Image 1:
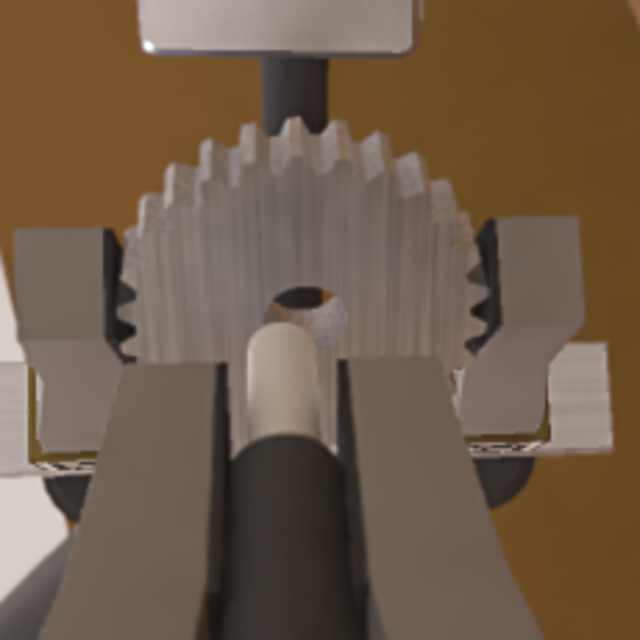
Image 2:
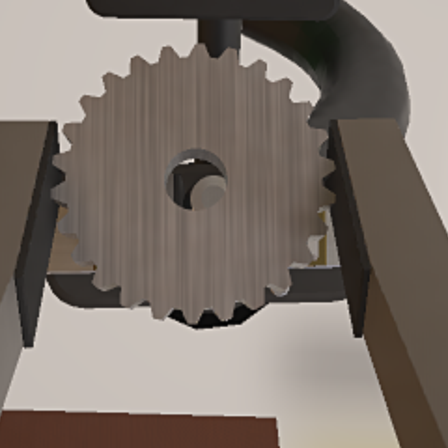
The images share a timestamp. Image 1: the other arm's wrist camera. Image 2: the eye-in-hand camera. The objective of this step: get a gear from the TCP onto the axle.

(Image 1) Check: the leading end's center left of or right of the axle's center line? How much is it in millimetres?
Right, 2.3 mm

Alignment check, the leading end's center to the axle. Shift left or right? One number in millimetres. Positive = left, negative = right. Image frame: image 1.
+2.3

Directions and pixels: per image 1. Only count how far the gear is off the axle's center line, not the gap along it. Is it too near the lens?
Yes

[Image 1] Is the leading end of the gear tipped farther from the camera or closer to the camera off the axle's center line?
Farther

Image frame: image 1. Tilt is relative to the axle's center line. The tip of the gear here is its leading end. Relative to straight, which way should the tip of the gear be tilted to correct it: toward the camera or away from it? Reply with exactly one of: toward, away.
toward
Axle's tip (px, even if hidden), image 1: [281, 343]
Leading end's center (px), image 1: [305, 320]
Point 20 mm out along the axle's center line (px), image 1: [278, 242]
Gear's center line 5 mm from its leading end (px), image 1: [303, 290]
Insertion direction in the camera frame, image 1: [0.11, 0.53, -0.84]
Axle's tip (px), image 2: [213, 197]
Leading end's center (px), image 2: [196, 188]
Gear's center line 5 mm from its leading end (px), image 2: [195, 182]
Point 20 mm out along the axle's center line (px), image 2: [214, 185]
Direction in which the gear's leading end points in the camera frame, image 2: [-0.12, 0.20, 0.97]
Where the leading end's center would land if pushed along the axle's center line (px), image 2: [196, 189]
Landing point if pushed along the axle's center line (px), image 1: [306, 332]
